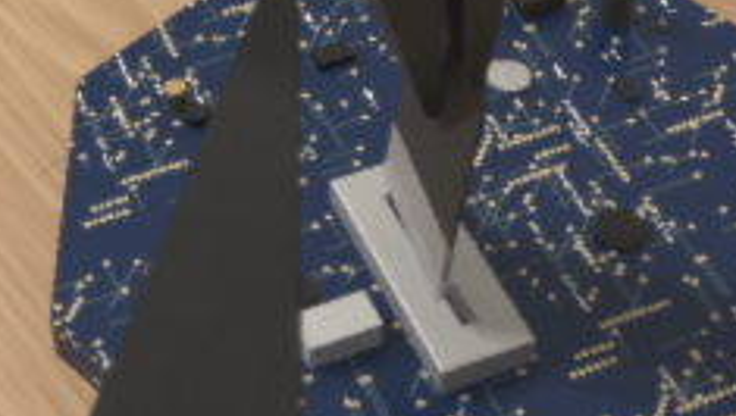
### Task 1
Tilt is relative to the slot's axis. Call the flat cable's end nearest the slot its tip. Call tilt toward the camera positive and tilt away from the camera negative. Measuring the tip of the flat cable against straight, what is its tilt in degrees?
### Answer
+5°
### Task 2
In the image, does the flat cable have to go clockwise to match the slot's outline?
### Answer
No.
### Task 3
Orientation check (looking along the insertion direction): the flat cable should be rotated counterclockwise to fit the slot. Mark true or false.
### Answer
True
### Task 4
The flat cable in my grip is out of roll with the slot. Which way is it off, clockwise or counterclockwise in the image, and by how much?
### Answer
Clockwise, by 8°.
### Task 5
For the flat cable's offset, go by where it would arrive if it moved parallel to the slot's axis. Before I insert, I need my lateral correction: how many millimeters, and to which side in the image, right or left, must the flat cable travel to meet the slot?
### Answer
2.4 mm, right
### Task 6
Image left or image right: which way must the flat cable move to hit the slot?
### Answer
Image right
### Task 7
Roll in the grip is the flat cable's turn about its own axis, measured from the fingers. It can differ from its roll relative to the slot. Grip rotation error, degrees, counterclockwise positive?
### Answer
-8°
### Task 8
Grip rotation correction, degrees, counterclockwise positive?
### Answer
+8°
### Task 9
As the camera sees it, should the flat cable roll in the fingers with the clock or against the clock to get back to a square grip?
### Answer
against the clock
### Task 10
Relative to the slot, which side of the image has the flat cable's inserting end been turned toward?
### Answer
Left
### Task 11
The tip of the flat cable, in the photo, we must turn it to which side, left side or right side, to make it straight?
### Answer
right
